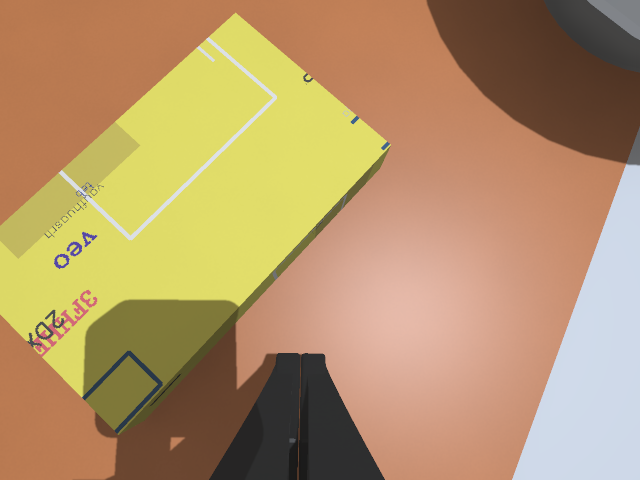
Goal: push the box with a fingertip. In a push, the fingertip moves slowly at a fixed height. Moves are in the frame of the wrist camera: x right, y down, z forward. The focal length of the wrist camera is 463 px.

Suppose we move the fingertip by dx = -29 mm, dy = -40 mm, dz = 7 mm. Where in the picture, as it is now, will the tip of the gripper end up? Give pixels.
[202, 232]

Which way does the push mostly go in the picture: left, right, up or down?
up

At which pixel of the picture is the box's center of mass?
[190, 212]

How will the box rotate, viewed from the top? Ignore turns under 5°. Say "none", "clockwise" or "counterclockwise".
none
